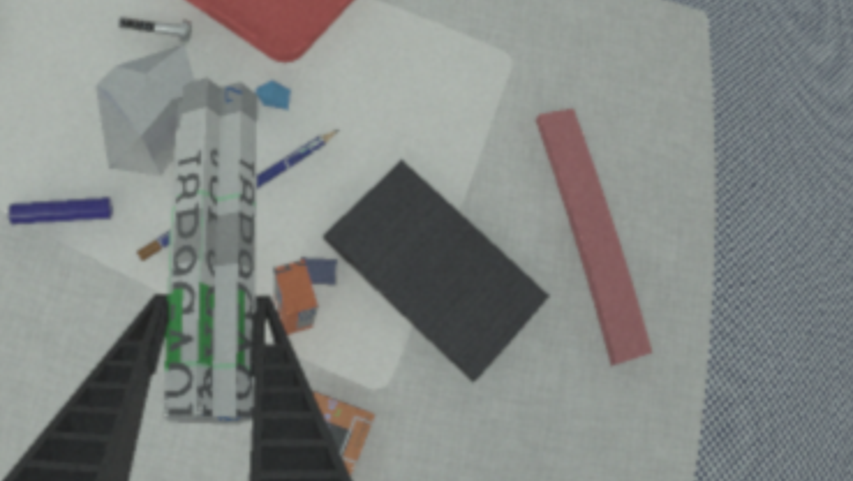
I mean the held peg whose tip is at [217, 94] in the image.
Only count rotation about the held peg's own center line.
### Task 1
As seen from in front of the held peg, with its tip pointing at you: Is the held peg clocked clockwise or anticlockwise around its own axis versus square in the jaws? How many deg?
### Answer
clockwise, 29.9°

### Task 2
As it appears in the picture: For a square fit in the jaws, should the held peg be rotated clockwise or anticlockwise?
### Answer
clockwise

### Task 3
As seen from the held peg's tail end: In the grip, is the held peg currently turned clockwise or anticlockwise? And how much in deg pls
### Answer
anticlockwise, 29.9°

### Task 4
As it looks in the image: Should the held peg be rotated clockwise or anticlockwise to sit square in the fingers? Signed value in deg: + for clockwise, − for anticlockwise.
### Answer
29.9
